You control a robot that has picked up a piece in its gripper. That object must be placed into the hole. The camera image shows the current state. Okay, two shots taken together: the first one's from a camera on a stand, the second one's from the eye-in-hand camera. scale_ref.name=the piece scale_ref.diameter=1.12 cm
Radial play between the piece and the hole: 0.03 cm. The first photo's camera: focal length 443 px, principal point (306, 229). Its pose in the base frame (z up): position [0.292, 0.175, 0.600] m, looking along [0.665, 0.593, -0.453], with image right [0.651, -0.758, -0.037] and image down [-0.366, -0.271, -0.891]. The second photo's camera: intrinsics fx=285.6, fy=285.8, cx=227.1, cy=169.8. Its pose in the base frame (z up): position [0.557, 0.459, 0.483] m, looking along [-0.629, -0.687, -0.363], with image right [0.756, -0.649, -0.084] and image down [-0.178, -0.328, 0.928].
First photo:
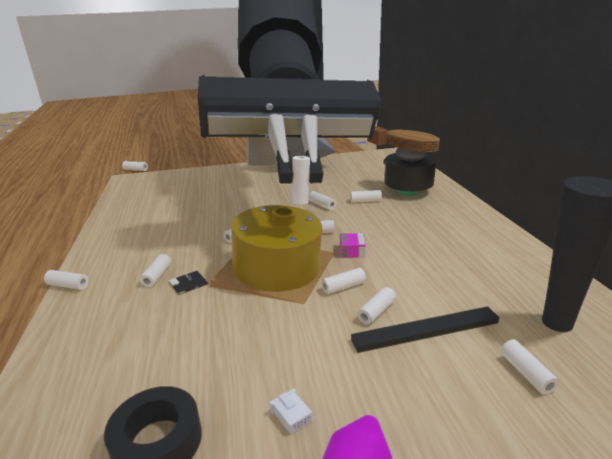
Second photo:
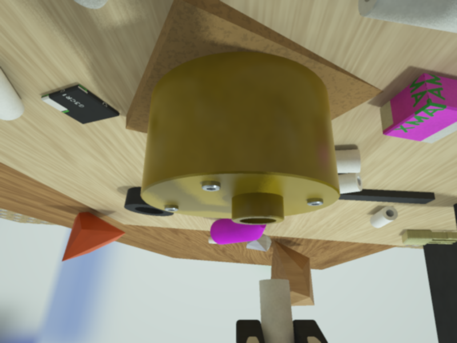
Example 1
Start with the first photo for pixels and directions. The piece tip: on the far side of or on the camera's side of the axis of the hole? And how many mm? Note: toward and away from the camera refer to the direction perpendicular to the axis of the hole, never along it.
camera's side, 22.4 mm
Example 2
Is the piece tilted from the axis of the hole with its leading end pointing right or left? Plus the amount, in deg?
right, 1°
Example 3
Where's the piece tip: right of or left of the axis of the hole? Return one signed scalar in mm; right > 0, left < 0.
11.1
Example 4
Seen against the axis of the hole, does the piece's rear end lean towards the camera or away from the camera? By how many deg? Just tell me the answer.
away, 8°
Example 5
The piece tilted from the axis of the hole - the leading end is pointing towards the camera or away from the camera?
towards
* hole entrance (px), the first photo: (284, 211)
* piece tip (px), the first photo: (300, 201)
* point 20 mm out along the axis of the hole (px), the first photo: (284, 186)
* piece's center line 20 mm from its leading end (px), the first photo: (300, 172)
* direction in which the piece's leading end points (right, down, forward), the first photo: [-0.03, 0.94, 0.35]
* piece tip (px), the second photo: (273, 280)
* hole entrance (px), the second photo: (257, 221)
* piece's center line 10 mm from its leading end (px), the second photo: (275, 310)
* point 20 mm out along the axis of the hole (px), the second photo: (259, 288)
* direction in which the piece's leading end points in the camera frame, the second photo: [0.00, -0.89, 0.46]
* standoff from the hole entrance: 18.7 mm
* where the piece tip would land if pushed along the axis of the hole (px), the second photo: (271, 230)
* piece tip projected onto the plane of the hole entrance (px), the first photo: (299, 226)
